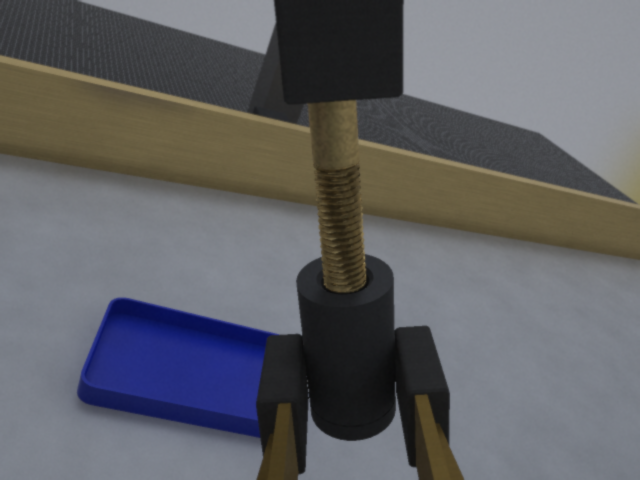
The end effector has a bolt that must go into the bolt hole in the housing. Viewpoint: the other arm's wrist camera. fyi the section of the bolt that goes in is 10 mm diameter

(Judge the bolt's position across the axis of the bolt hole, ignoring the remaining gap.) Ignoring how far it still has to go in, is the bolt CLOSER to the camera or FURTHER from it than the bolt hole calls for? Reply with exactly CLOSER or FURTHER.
CLOSER
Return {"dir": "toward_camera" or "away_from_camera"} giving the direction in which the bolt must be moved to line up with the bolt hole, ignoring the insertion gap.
{"dir": "away_from_camera"}
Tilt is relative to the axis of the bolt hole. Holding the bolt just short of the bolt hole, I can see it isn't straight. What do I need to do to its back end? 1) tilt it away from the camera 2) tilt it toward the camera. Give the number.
2
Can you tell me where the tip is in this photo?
[345, 282]
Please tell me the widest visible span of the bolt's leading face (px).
41
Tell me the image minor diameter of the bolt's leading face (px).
22
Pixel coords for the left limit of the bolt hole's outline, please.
[320, 279]
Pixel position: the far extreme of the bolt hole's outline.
[344, 264]
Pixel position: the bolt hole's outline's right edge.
[369, 276]
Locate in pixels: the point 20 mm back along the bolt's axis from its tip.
[339, 203]
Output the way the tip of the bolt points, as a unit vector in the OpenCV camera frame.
[0.07, 0.89, 0.46]
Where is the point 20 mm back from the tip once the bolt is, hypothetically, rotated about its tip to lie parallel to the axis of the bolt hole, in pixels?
[340, 205]
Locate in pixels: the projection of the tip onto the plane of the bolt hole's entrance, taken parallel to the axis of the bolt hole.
[345, 283]
